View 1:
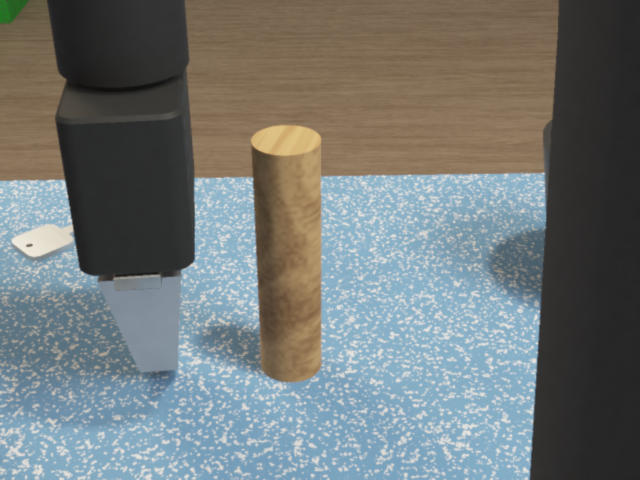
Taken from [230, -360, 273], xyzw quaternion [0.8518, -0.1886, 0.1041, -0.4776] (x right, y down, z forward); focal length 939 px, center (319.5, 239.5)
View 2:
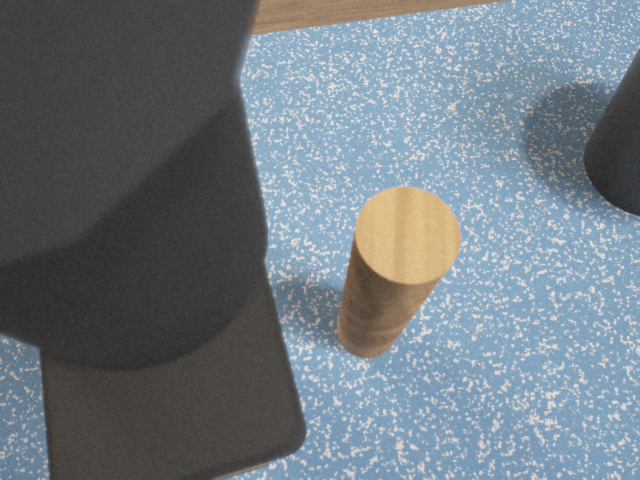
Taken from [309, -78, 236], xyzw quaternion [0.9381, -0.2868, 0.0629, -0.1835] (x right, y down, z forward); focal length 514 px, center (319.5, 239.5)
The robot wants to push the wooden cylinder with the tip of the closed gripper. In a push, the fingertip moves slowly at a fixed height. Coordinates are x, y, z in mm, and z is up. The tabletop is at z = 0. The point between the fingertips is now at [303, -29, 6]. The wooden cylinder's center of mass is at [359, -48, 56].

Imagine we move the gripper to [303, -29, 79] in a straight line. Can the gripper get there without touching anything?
Yes
